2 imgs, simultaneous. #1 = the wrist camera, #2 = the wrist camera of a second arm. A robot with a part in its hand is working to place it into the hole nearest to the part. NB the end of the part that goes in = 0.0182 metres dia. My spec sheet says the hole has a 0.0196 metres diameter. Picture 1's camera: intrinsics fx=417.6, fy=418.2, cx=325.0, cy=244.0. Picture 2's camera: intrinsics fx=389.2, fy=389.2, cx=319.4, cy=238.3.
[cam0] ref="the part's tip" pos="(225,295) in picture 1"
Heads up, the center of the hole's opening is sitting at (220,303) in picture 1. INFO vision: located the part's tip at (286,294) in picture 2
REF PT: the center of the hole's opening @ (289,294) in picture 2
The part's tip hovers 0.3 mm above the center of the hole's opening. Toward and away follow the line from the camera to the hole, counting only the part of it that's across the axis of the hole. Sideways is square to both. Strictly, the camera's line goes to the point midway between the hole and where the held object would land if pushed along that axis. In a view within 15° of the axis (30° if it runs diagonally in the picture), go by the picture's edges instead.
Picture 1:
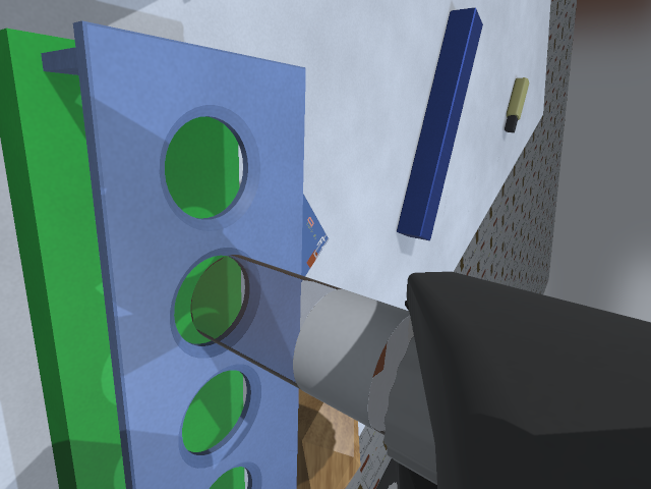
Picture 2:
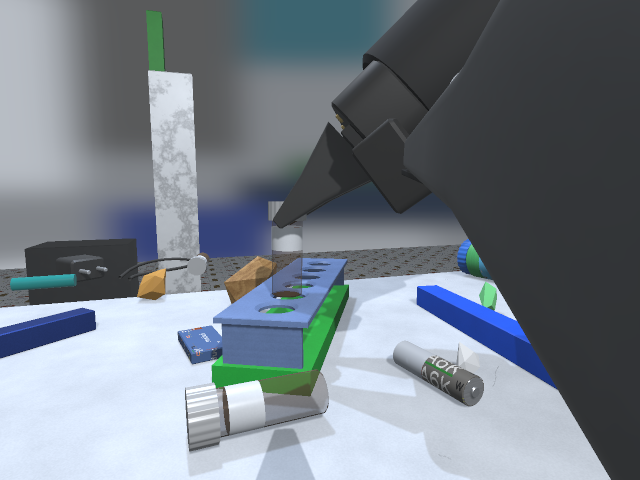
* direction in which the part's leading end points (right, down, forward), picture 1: [-0.79, -0.21, 0.58]
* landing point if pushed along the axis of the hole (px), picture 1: (224,295)
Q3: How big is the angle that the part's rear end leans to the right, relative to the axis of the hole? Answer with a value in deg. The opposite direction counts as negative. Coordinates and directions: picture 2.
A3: 1
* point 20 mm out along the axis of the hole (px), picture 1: (292,333)
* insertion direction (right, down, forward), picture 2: [0.01, 0.99, 0.11]
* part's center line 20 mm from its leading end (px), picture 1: (296,326)
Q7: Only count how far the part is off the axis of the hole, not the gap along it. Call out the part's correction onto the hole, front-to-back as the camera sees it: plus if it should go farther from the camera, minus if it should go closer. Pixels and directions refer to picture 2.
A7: +1 mm
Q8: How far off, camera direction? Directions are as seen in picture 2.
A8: 1 mm too close to the camera.
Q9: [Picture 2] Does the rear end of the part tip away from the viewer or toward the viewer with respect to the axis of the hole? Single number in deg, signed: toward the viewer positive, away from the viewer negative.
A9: -1
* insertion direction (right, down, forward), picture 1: [-0.80, -0.19, 0.57]
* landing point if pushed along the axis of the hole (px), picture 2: (286,294)
